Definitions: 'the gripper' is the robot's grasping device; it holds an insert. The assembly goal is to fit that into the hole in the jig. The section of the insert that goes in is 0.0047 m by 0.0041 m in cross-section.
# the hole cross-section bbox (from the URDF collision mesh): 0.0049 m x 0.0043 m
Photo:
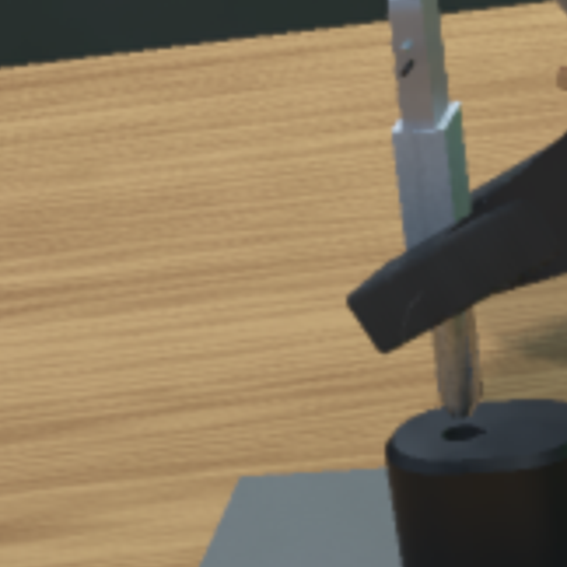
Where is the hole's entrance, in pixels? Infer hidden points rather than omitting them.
[461, 432]

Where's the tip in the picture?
[460, 415]

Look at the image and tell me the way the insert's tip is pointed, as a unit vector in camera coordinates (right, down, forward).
[0.10, 0.89, 0.44]

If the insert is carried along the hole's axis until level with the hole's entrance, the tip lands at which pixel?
[464, 447]

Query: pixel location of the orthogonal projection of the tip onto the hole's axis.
[456, 401]

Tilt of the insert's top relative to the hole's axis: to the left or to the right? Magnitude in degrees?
right, 1°

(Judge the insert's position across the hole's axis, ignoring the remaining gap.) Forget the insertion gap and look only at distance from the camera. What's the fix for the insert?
Move it away from the camera.

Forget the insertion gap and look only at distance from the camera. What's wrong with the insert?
Too close to the camera.

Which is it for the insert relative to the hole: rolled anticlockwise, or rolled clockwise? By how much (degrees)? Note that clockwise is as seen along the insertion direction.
Can't tell exactly from this view: somewhere between 32° clockwise and 5° anticlockwise. A closer look or another angle would help.

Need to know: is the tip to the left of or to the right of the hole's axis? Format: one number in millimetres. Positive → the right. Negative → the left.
0
